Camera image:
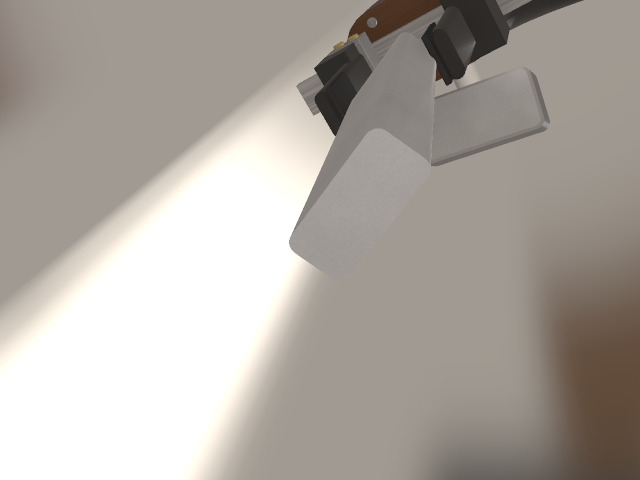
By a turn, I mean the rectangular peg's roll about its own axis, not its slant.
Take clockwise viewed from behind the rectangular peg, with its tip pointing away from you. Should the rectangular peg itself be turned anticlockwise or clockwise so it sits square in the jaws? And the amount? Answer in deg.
Anticlockwise, 25°
